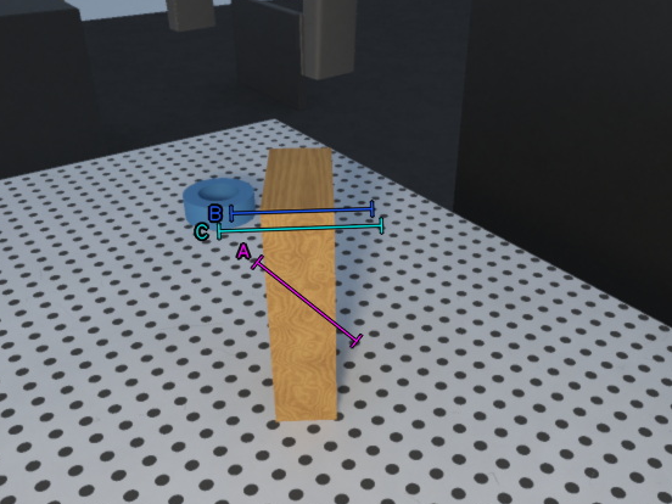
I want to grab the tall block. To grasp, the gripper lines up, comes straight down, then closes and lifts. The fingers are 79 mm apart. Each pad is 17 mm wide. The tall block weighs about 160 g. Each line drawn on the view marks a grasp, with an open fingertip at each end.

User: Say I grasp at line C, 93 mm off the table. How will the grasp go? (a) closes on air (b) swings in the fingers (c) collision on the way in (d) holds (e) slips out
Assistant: d
